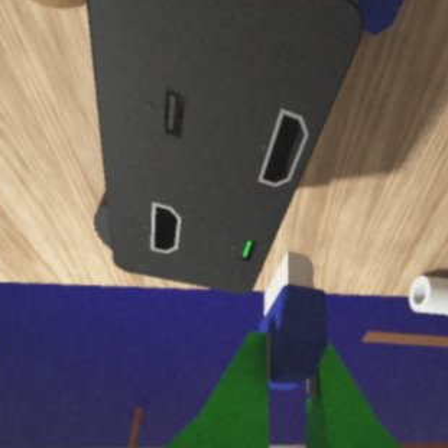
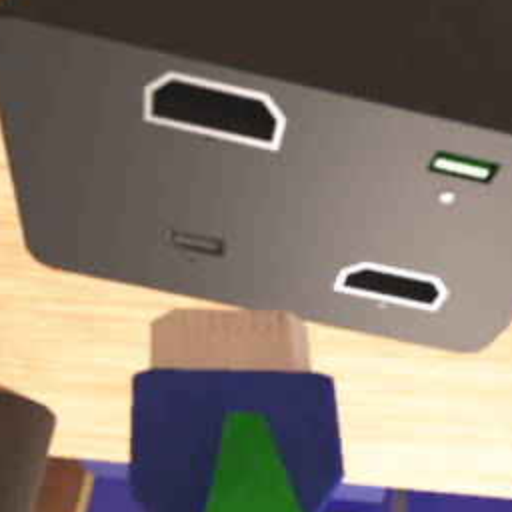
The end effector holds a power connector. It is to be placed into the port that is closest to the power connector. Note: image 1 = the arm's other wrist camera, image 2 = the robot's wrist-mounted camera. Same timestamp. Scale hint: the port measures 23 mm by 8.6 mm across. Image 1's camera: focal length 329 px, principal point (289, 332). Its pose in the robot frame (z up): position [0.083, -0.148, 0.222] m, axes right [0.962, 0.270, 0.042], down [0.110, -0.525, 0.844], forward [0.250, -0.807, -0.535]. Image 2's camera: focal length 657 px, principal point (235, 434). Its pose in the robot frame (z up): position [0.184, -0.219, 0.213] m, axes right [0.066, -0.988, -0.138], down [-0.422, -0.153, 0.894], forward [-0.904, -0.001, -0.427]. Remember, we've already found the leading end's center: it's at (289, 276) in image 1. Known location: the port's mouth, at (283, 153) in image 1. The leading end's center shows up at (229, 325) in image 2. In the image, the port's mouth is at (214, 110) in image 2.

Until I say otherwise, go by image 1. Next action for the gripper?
Swing the power connector's rear end 3° right and 10° to the near side, pivoting on its leading end. Turn it 3° clockwise, as seen from its rear end. Shift the power connector 1 mm right and 9 mm to the near side. Then guide it straight in.
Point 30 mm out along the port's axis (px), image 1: (287, 210)
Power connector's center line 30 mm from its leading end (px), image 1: (288, 378)
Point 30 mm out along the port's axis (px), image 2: (186, 238)
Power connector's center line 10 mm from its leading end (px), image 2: (231, 385)
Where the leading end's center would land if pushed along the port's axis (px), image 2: (267, 106)
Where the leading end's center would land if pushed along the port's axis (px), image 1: (283, 179)
